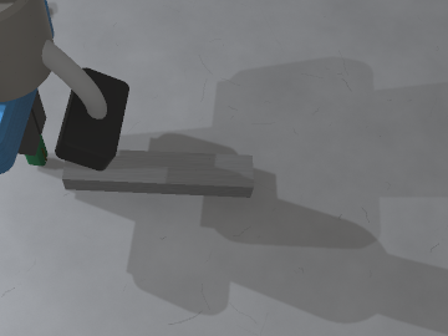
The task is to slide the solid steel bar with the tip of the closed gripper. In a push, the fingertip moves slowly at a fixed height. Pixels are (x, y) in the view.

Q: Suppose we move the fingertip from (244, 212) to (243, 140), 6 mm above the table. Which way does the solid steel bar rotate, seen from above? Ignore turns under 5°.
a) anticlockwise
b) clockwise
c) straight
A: a
